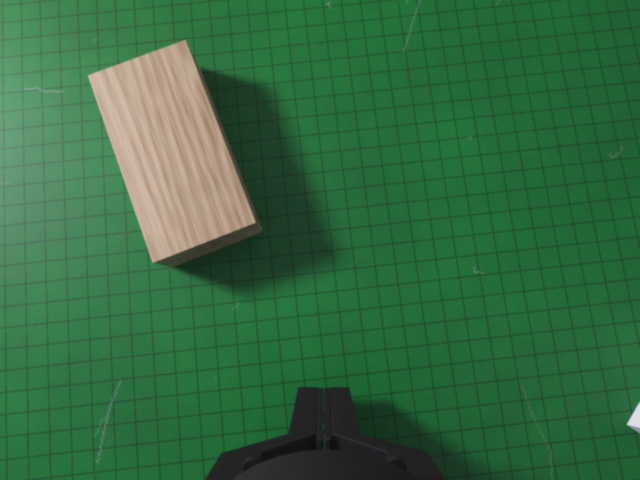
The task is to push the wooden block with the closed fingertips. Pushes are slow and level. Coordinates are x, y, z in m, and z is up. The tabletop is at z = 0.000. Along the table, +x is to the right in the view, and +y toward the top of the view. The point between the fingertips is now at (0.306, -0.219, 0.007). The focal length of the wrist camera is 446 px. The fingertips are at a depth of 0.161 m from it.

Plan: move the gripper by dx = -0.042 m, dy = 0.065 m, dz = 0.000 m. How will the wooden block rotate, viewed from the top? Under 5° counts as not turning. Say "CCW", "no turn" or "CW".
no turn
